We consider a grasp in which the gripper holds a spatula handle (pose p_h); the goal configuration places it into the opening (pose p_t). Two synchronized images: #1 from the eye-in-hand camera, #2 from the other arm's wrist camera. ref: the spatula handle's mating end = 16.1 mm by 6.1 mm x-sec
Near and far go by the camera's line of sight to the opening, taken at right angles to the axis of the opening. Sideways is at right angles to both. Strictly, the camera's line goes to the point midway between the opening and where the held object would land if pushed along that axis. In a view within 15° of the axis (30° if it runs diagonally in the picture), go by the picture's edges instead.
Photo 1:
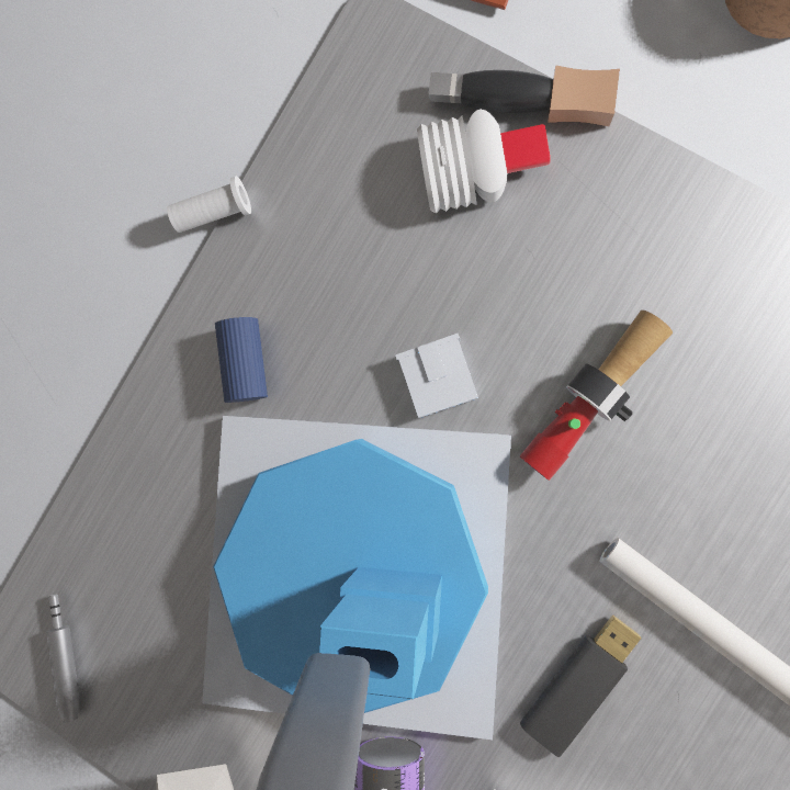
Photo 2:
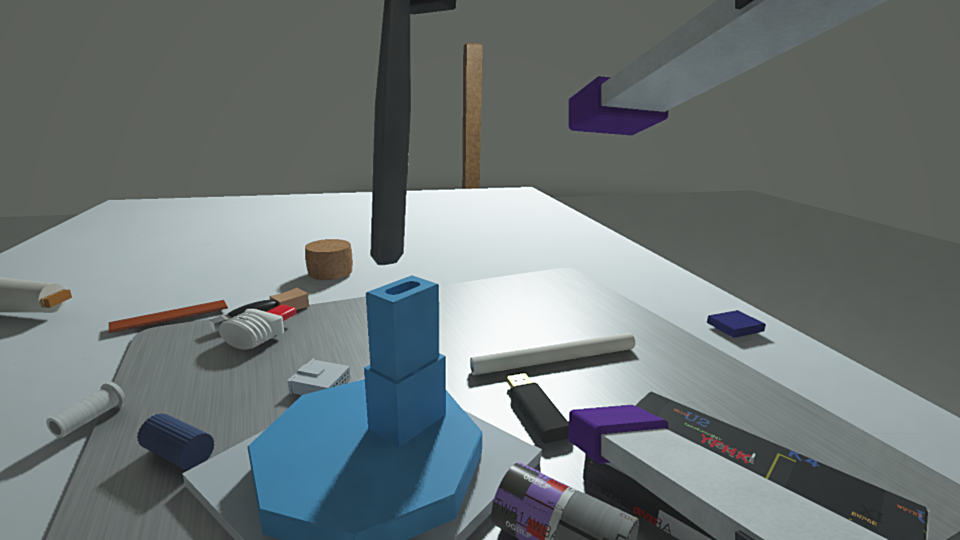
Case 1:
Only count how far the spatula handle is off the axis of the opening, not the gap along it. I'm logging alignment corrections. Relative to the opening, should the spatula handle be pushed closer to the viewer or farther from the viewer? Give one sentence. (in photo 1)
It should be pushed farther from the viewer.
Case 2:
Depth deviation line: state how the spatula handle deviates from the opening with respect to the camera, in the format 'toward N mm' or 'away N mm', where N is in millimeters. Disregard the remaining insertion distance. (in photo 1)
toward 1 mm
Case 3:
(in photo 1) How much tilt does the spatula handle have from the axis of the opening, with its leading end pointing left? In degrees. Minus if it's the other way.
6
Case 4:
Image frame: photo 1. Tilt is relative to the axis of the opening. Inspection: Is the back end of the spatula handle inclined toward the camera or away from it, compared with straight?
The back end is inclined 4° toward the camera.
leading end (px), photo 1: (339, 661)
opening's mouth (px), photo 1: (366, 662)
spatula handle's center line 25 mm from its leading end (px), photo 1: (329, 700)
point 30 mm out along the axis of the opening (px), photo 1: (343, 707)
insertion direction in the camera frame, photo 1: [0.13, 0.03, 0.99]
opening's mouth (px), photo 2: (403, 287)
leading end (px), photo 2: (387, 263)
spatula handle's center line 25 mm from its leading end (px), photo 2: (389, 203)
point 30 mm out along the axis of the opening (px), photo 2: (400, 219)
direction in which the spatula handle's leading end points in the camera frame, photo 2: [-0.09, 0.96, 0.25]
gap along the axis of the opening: 11 mm
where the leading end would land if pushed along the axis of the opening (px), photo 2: (388, 289)
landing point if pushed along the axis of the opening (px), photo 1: (348, 647)
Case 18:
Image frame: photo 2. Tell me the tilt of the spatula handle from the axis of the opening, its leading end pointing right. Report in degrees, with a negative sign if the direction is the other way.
-5
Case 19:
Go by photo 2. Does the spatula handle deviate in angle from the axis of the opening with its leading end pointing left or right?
left
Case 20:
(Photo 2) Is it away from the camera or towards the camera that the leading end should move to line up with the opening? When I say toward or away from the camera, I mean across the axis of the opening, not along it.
away
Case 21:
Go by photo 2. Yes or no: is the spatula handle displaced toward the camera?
Yes
